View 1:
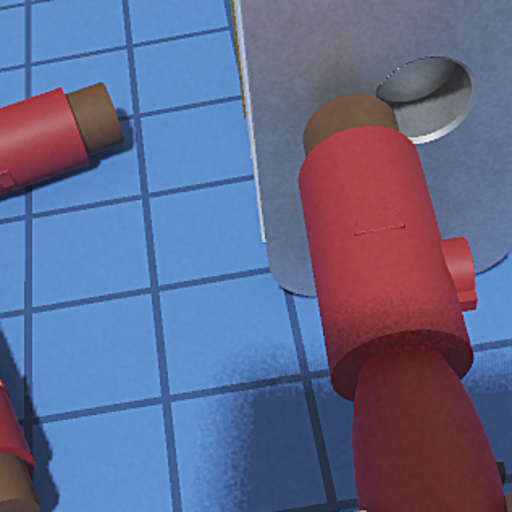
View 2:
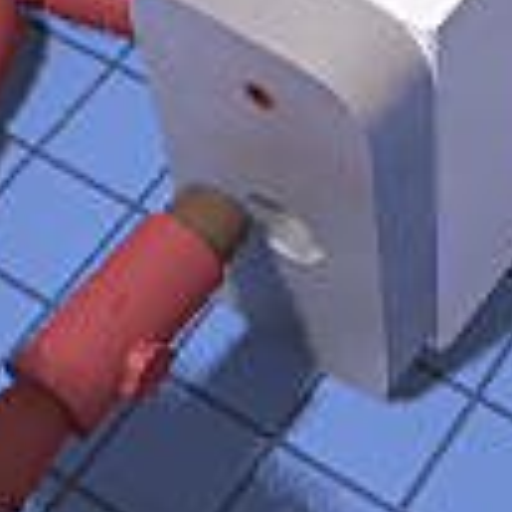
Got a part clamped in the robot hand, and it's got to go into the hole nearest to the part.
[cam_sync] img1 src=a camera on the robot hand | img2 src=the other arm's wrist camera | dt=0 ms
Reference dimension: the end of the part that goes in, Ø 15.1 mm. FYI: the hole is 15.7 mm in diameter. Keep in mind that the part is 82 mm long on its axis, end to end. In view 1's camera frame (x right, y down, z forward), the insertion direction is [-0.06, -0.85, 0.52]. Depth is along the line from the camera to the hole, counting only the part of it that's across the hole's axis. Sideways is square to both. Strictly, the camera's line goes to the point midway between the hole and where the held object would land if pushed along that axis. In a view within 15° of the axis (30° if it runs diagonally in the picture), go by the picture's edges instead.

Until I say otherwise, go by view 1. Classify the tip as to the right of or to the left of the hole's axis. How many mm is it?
Left, 12.1 mm
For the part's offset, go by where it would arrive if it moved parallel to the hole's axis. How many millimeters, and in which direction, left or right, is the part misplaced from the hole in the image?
12.1 mm, left
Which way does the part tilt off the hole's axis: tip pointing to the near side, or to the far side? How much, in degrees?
0°
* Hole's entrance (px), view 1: (422, 102)
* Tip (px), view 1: (348, 130)
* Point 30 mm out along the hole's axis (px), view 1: (464, 244)
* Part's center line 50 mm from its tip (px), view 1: (407, 395)
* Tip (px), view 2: (218, 210)
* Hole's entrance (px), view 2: (281, 229)
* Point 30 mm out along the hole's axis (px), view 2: (173, 353)
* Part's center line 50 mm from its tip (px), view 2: (31, 419)
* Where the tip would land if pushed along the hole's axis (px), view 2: (228, 199)
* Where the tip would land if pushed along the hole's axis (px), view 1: (346, 118)
